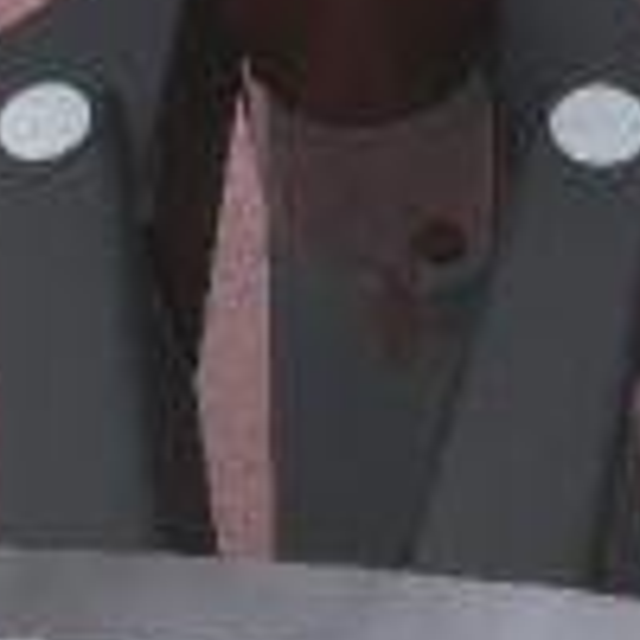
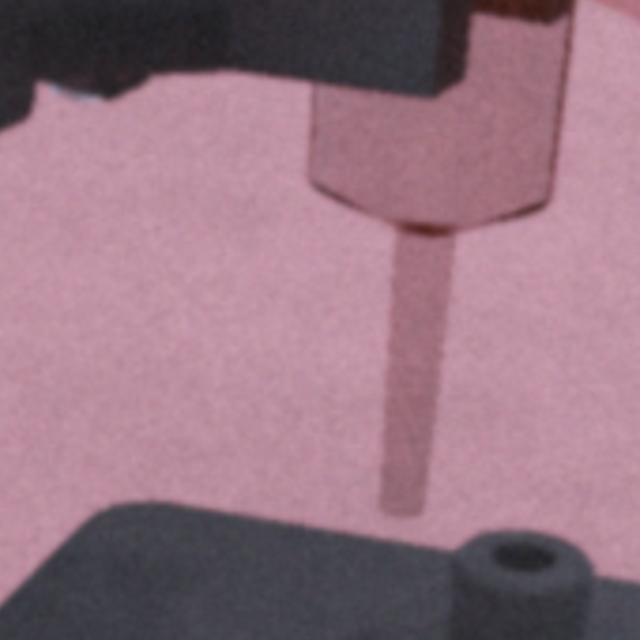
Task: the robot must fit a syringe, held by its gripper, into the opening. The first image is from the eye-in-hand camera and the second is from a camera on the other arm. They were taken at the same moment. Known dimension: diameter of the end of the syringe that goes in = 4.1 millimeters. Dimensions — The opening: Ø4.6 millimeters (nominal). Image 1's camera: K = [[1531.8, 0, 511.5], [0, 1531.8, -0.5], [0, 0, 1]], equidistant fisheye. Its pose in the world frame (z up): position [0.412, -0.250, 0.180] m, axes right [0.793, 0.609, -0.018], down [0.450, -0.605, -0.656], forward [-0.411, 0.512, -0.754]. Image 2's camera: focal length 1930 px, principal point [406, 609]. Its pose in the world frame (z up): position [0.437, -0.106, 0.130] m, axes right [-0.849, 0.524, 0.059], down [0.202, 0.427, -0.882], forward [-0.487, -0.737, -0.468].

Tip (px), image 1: [399, 347]
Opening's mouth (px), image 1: [440, 241]
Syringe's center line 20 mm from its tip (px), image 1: [382, 204]
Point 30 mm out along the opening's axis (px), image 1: [415, 8]
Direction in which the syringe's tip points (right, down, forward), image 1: [0.00, 0.68, 0.73]
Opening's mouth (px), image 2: [523, 557]
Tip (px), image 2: [401, 508]
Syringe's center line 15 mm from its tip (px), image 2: [418, 310]
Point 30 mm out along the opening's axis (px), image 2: [566, 121]
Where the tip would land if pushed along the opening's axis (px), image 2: [401, 510]
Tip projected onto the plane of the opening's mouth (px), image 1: [399, 348]
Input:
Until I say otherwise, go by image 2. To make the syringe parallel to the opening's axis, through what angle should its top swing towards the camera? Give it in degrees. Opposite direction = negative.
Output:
-2
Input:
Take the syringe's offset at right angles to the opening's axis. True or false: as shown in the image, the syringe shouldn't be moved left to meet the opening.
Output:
True
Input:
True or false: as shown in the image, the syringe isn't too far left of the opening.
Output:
False
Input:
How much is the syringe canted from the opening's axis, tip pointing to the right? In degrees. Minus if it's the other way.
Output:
-1
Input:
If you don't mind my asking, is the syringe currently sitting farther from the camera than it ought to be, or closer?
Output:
farther
